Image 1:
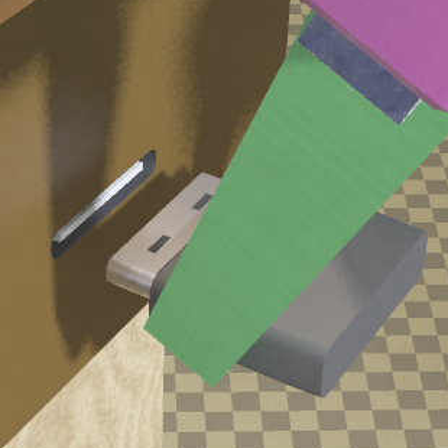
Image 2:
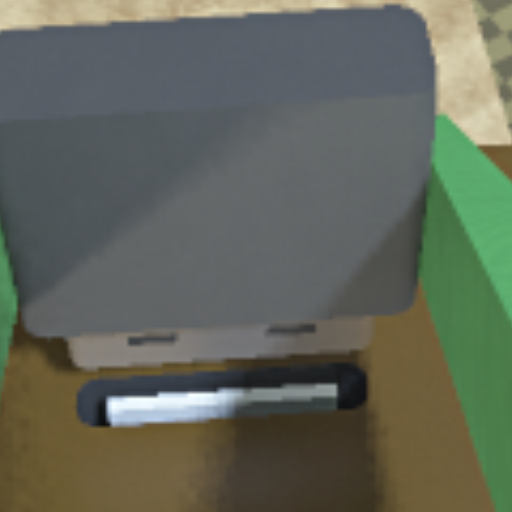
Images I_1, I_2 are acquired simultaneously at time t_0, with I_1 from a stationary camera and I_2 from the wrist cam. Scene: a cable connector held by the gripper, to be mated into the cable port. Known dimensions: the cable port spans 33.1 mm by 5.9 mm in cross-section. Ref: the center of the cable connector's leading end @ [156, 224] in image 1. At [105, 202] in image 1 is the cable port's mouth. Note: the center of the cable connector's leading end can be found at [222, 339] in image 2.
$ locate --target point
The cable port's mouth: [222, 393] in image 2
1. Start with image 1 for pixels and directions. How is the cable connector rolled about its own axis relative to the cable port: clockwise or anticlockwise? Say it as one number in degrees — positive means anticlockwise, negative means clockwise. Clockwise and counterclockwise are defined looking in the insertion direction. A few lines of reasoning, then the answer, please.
Across its leading end, its midline runs from [156, 236] to [157, 213]
Matched to the cable port, that would run from [156, 236] to [157, 213]
So it's rolled about 0°
Answer: 0
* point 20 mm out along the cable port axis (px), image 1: [202, 241]
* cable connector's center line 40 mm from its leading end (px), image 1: [361, 305]
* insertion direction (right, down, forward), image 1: [-0.86, -0.34, 0.38]
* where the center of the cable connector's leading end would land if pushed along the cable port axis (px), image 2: [225, 392]
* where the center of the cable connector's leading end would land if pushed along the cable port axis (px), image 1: [105, 204]
